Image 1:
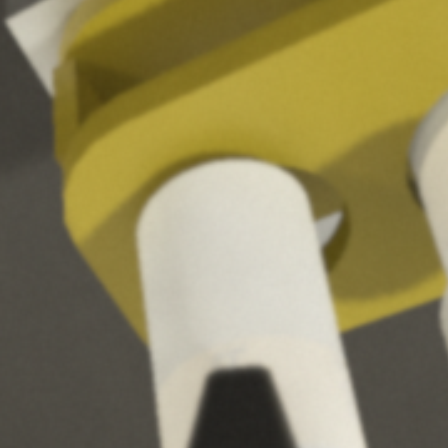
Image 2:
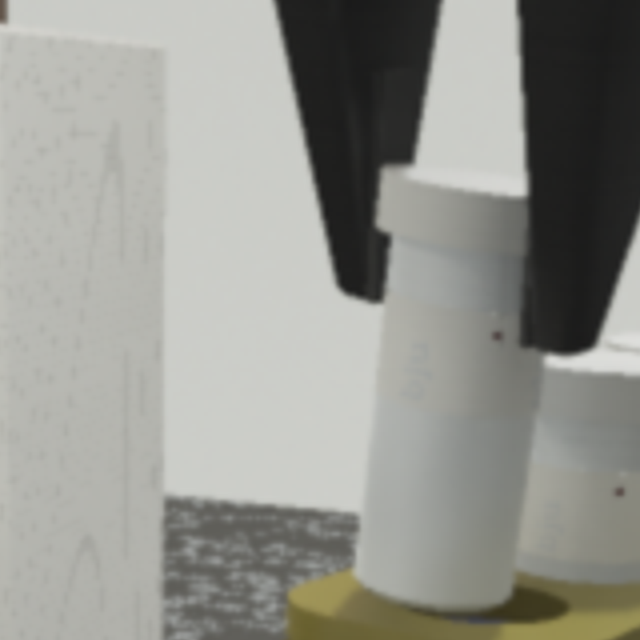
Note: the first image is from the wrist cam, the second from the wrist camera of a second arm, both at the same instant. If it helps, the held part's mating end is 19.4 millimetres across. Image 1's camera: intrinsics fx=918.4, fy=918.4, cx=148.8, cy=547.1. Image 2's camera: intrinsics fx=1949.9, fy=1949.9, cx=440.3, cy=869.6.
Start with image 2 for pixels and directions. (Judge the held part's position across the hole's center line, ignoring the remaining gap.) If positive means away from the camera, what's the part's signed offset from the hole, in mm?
+0.6 mm

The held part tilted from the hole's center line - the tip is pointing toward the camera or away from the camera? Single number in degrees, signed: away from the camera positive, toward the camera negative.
+3

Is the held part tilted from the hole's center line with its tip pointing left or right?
Left

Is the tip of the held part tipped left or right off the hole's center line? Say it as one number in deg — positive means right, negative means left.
-4
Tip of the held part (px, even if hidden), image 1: (222, 222)
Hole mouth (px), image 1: (258, 243)
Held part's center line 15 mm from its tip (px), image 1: (240, 330)
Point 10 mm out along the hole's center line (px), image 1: (270, 306)
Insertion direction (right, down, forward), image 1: [-0.07, -0.87, 0.49]
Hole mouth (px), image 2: (483, 602)
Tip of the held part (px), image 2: (432, 589)
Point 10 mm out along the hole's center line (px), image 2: (488, 520)
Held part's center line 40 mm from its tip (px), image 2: (476, 252)
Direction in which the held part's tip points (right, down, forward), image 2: [-0.13, 0.90, 0.41]
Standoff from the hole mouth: 1.0 mm
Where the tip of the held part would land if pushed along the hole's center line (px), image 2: (431, 597)
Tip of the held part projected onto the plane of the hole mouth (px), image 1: (221, 216)
